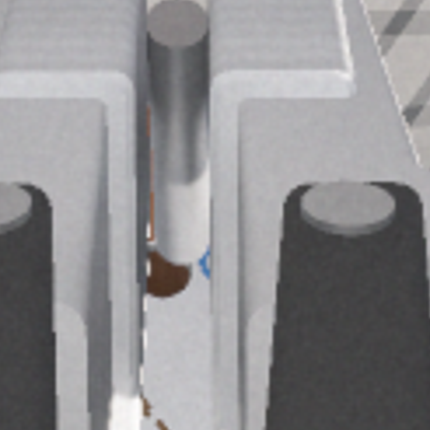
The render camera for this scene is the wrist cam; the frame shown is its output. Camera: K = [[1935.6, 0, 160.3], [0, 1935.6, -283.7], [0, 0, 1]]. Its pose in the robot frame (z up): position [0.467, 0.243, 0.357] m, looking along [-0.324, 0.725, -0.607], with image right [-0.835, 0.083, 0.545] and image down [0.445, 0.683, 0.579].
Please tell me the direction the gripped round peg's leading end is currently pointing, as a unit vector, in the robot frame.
[0.08, 1.00, 0.01]
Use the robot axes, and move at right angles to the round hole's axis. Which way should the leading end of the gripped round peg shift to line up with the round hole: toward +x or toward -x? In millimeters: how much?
0 mm
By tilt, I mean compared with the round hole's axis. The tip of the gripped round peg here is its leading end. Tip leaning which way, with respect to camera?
Toward the camera.
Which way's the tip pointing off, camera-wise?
Toward the camera.
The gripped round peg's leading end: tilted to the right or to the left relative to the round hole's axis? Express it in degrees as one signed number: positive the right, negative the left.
6
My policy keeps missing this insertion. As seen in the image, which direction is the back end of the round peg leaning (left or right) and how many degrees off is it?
Left, 6 degrees
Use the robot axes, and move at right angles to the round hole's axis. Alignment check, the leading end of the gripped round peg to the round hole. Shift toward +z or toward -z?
-z
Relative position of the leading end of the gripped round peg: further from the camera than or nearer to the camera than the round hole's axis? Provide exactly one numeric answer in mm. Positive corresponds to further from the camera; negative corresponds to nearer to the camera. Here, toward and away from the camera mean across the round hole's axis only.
-2
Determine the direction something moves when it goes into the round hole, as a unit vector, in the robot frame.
[0.09, 0.99, -0.14]
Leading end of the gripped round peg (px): (182,239)
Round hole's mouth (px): (161,268)
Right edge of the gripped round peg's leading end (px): (209,243)
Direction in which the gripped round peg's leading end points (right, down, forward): [0.02, 0.72, 0.69]
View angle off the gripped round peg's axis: 31°
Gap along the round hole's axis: 10 mm
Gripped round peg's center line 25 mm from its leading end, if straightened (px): (209,91)
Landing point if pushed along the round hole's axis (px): (172,290)
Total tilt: 8°
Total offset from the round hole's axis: 2 mm
